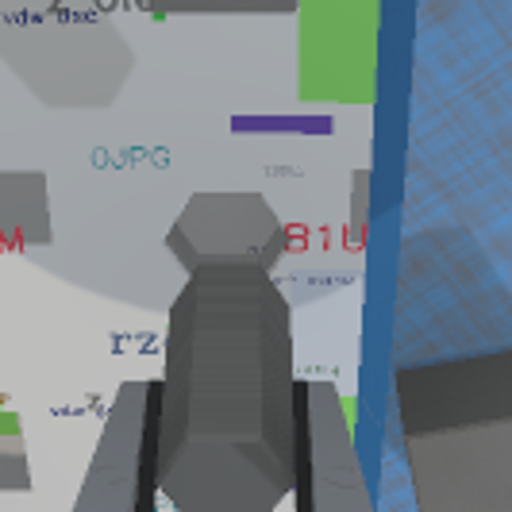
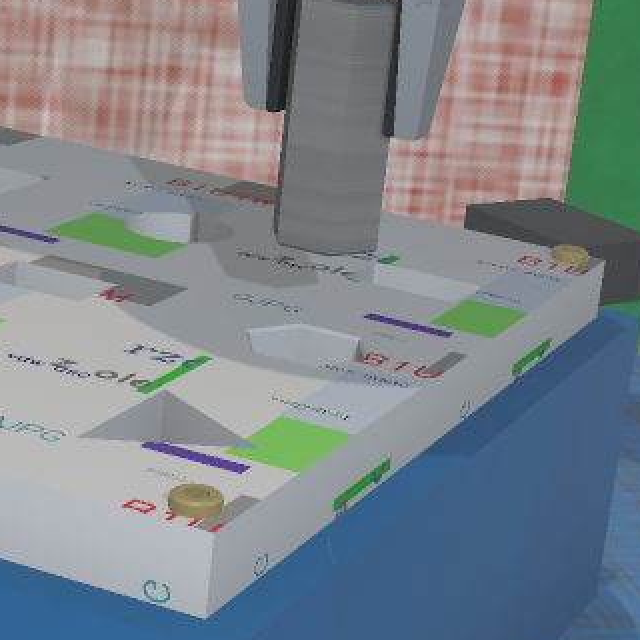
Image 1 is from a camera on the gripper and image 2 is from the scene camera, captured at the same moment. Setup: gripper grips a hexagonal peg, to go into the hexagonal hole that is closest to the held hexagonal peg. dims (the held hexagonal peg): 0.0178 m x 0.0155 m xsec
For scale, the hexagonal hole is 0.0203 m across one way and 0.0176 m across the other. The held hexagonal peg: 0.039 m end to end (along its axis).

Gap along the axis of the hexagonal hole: 17.2 mm
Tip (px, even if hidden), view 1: (230, 305)
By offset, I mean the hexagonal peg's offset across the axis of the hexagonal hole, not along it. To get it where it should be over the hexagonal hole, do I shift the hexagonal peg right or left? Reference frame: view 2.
left
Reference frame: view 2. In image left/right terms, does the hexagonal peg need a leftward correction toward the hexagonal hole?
Yes
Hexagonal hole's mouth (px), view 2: (307, 344)
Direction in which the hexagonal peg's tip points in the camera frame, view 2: [-0.13, 0.95, 0.29]
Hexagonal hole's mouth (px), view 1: (226, 241)
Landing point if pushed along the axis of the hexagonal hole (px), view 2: (312, 346)
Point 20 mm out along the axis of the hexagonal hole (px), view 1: (223, 315)
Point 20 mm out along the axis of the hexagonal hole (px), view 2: (320, 222)
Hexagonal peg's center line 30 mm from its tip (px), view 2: (345, 51)
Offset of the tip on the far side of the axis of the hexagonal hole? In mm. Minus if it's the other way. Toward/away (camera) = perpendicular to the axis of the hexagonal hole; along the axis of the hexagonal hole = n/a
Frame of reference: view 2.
-0.6
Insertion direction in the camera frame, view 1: [0.00, -0.62, 0.79]
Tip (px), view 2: (323, 241)
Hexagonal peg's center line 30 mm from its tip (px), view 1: (226, 439)
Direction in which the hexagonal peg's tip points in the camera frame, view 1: [0.00, -0.62, 0.79]
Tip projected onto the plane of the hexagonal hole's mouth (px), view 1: (232, 242)
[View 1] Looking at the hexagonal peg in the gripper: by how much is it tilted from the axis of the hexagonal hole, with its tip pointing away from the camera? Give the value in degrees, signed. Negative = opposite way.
0
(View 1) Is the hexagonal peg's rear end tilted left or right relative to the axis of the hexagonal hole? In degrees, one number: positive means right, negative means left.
0
